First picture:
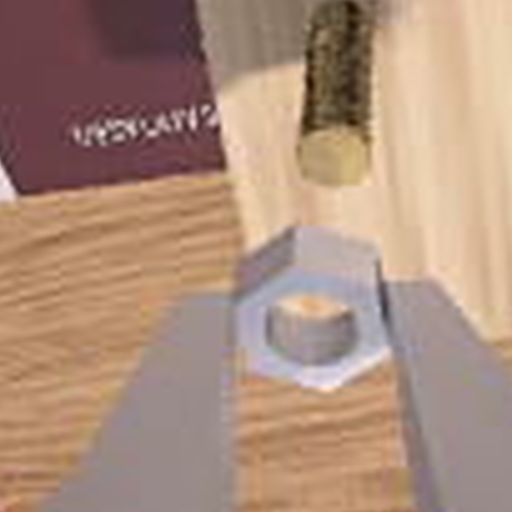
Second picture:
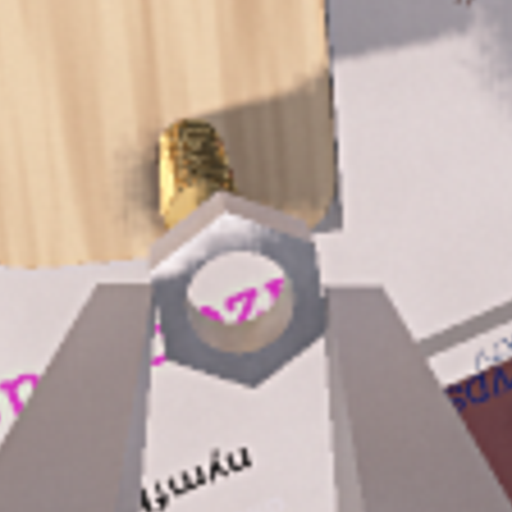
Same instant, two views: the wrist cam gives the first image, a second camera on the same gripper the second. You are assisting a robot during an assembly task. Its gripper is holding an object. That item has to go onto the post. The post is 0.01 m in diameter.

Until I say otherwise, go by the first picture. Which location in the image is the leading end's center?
(314, 283)
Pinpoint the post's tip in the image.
(334, 158)
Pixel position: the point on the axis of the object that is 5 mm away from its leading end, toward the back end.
(312, 311)
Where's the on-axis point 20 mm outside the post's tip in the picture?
(329, 250)
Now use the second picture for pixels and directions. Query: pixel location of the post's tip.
(204, 219)
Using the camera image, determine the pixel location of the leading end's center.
(233, 274)
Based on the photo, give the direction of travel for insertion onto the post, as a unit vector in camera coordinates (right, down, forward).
[-0.08, -0.17, 0.98]
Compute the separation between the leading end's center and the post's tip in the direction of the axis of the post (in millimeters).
24.7 mm
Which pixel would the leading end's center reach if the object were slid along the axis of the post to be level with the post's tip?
(217, 209)
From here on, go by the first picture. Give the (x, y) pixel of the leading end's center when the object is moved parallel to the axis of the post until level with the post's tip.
(322, 167)
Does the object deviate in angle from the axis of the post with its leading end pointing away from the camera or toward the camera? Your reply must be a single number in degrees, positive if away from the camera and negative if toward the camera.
0
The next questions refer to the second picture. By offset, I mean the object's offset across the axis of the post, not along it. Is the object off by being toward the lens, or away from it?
Toward the lens, 0.9 mm.
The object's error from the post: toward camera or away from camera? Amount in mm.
Toward camera, 0.9 mm.
